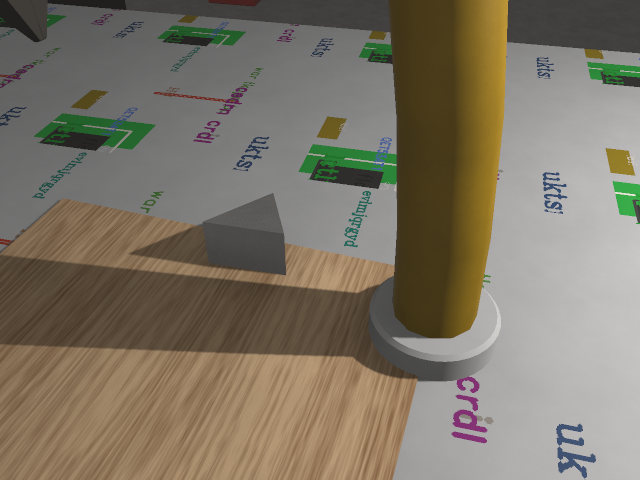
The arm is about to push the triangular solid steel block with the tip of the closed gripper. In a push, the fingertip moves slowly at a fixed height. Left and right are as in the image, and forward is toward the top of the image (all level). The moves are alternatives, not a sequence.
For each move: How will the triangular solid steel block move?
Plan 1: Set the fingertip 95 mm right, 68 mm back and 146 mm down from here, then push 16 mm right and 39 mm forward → It slides, and turns clockwise by about 30° (seen from above).
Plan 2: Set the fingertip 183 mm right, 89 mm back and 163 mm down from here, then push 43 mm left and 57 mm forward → It slides, and turns counterclockwise by about 35° (seen from above).
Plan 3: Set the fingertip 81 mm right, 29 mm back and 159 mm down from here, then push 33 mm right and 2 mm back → It slides, and turns counterclockwise by about 20° (seen from above).
